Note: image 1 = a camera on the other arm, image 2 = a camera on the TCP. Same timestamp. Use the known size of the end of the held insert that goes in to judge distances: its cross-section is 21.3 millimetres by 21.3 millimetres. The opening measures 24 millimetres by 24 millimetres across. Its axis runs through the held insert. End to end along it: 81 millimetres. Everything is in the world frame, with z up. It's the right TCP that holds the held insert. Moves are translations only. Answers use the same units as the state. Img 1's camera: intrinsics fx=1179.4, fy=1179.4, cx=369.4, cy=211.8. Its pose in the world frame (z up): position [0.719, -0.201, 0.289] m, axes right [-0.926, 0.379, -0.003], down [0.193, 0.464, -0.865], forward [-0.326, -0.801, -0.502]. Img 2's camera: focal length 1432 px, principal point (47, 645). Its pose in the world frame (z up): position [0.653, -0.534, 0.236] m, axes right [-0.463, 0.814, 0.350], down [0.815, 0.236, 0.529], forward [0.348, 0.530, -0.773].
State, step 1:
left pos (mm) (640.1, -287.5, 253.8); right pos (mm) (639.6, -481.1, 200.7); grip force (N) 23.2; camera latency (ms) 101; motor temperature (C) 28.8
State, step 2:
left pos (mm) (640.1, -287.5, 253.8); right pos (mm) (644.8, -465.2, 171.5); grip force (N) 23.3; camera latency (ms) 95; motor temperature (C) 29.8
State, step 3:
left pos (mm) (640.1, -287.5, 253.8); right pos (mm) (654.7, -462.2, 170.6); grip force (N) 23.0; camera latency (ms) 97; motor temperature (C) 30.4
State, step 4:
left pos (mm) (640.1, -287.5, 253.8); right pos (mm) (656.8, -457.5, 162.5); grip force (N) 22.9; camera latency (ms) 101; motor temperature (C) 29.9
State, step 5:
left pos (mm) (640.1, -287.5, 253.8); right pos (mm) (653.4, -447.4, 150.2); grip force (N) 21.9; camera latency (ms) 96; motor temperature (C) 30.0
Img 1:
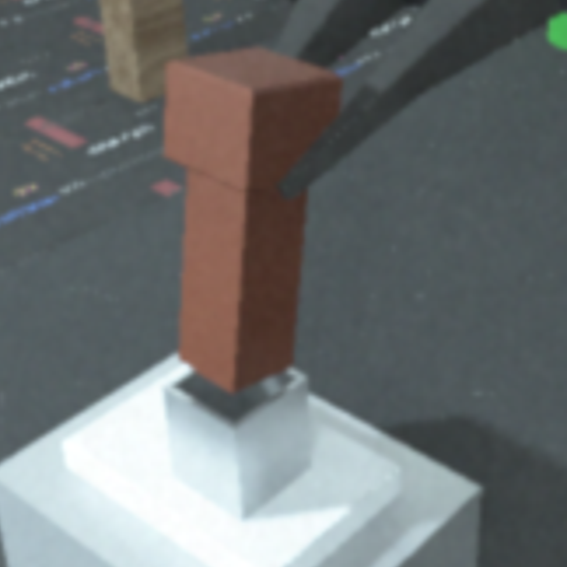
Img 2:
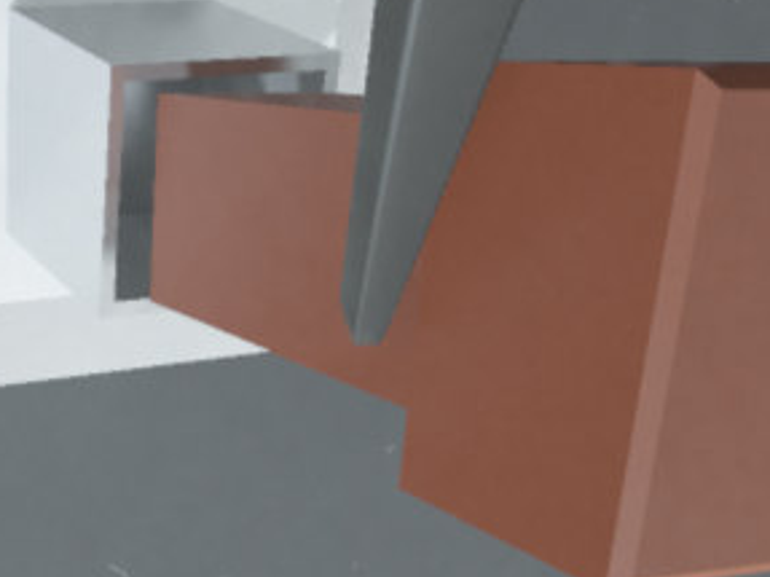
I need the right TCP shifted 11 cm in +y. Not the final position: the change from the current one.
(0.0, 110.0, 0.0)
